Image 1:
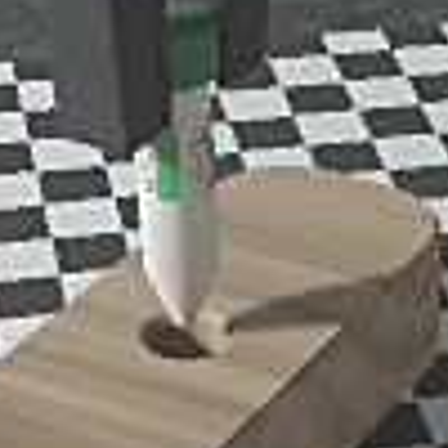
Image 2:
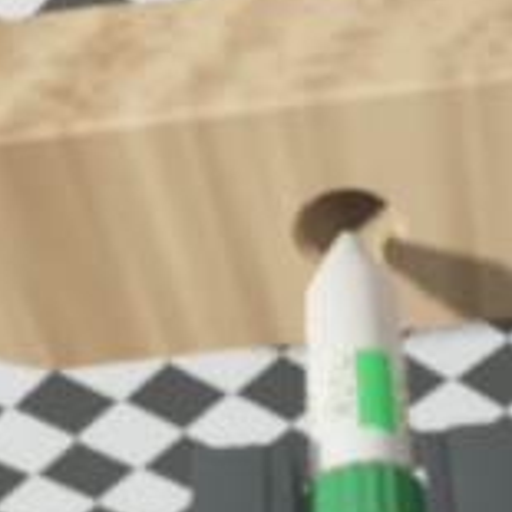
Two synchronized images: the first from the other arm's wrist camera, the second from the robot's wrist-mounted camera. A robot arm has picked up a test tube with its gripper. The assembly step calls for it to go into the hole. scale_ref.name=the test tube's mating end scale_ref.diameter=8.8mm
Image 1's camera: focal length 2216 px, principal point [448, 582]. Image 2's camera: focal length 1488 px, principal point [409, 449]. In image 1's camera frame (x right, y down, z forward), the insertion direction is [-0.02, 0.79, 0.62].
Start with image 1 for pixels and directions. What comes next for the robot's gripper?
It's lined up and straight, so guide it straight in.
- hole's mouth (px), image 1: [187, 334]
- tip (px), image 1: [185, 323]
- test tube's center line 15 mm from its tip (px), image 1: [178, 209]
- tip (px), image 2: [349, 240]
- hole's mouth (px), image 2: [349, 231]
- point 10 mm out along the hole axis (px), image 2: [353, 303]
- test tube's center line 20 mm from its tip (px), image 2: [358, 393]
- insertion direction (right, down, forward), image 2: [-0.07, -0.78, 0.62]
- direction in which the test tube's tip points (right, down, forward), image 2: [-0.06, -0.78, 0.62]
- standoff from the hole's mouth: 1 mm
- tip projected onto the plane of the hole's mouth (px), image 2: [348, 230]
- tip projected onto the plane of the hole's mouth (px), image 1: [186, 333]
